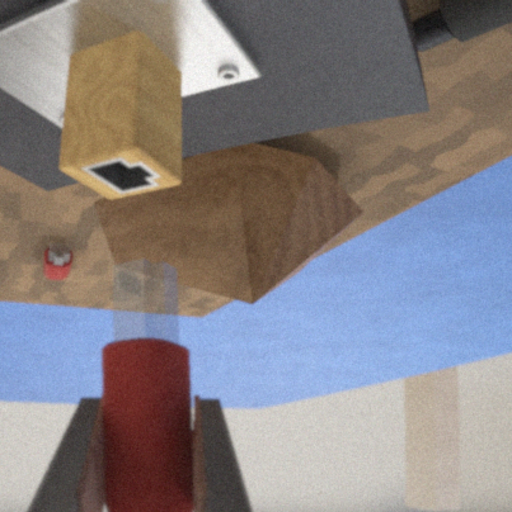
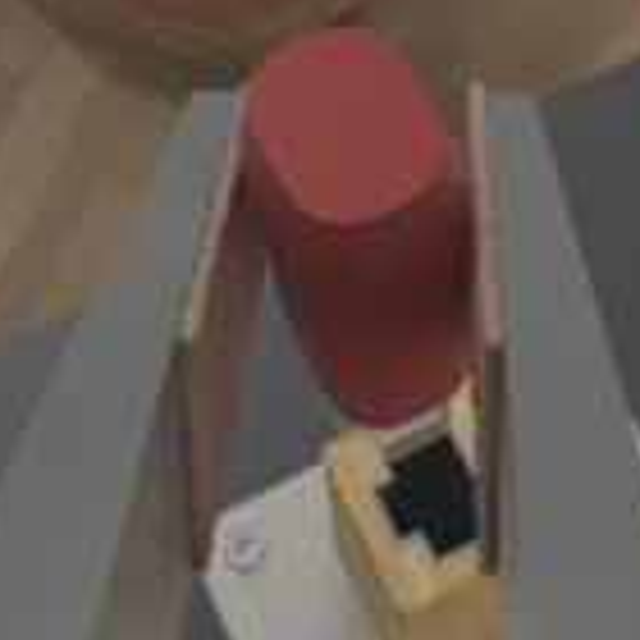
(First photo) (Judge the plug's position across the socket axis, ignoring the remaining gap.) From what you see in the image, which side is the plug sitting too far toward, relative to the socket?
The right

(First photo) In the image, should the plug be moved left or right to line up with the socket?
Left

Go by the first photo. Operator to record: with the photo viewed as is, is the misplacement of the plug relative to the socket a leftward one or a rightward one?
Rightward

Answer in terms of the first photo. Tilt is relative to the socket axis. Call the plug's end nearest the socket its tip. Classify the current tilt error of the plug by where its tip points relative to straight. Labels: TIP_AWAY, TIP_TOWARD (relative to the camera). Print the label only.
TIP_AWAY

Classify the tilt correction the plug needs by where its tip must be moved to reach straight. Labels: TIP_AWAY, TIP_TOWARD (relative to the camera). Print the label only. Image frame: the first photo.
TIP_TOWARD

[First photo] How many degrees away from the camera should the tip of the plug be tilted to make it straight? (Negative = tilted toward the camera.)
-3°

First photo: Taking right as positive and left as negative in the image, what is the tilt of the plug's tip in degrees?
-2°

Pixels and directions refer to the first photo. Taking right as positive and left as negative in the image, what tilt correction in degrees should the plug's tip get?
2°

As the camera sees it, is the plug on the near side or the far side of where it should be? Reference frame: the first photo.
the far side

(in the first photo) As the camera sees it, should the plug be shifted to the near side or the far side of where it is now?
the near side

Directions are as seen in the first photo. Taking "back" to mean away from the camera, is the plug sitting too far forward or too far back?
too far back
